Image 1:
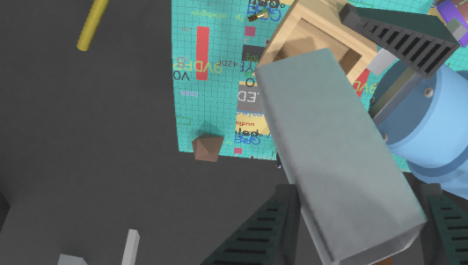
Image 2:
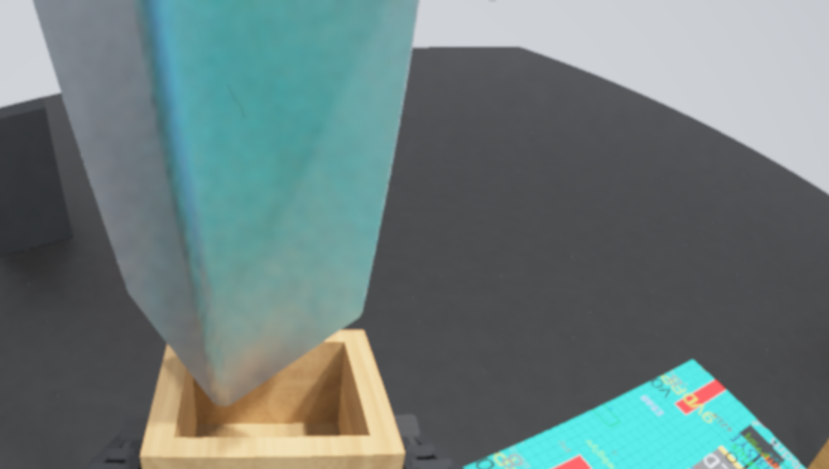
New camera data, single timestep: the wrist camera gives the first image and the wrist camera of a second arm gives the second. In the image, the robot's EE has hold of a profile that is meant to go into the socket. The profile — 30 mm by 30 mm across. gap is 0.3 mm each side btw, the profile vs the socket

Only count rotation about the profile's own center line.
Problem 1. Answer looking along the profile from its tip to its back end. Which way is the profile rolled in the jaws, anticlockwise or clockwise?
Anticlockwise
